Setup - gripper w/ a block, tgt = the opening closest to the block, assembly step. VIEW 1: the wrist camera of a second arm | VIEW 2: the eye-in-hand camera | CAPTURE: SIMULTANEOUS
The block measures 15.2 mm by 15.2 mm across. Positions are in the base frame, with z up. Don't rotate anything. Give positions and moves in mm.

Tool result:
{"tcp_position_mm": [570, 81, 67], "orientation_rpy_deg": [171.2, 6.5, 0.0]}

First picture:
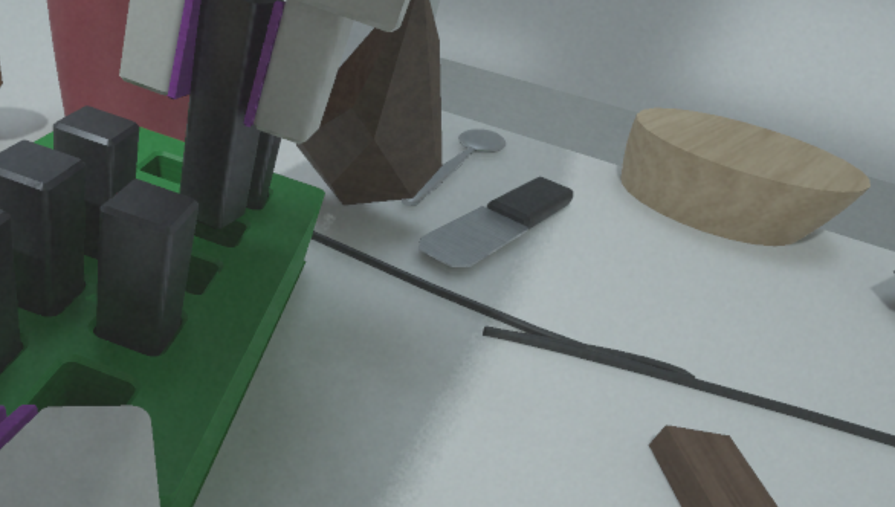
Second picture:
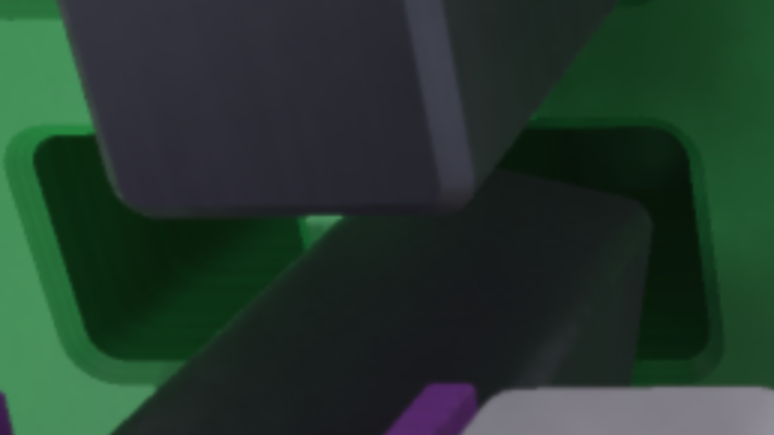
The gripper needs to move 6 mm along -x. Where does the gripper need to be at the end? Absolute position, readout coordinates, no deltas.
[564, 81, 67]
